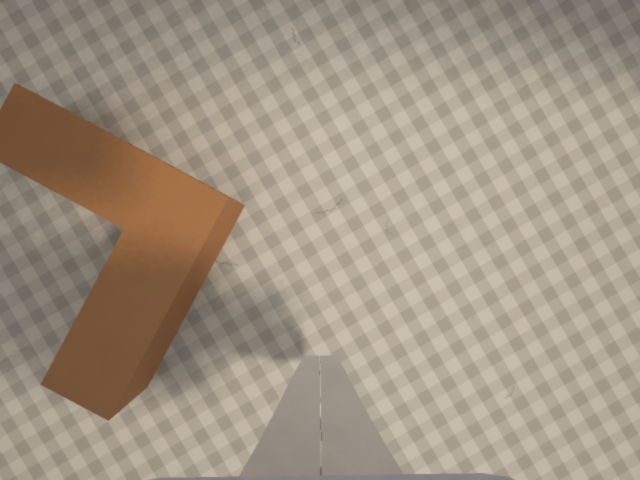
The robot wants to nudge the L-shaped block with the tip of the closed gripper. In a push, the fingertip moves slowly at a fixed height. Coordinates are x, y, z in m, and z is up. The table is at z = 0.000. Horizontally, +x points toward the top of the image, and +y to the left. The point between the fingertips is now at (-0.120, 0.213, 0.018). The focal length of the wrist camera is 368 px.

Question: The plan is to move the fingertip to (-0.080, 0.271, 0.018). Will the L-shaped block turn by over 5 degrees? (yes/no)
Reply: no

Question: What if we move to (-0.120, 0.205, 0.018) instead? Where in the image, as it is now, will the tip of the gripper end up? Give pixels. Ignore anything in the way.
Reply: (342, 370)

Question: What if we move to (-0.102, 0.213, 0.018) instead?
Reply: (320, 318)

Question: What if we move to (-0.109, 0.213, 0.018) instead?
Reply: (320, 339)

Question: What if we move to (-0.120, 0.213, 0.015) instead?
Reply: (320, 367)

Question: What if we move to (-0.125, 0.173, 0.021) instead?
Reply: (440, 389)

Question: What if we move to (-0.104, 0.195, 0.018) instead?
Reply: (372, 322)
